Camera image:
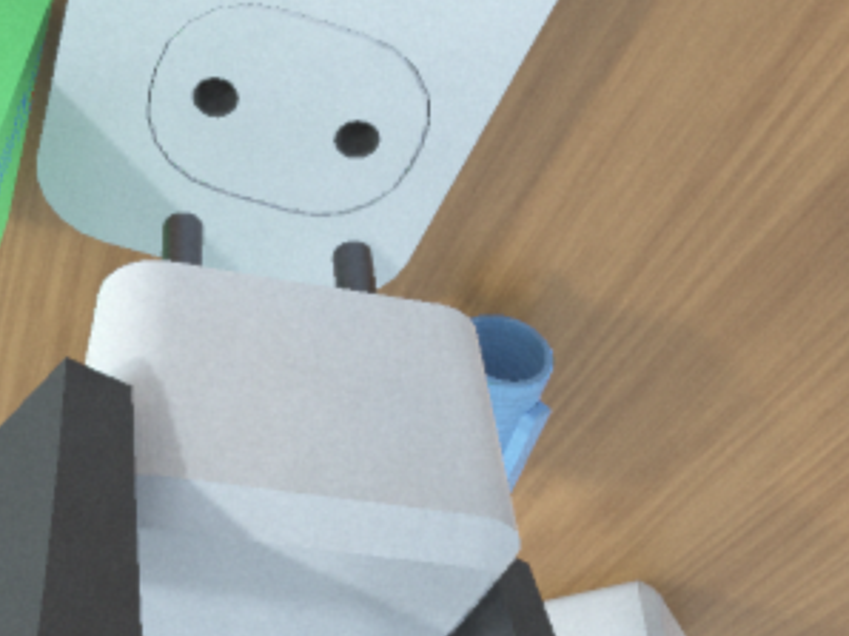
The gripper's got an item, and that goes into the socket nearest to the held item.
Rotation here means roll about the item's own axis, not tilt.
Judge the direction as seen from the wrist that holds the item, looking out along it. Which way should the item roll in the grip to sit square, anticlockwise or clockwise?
clockwise
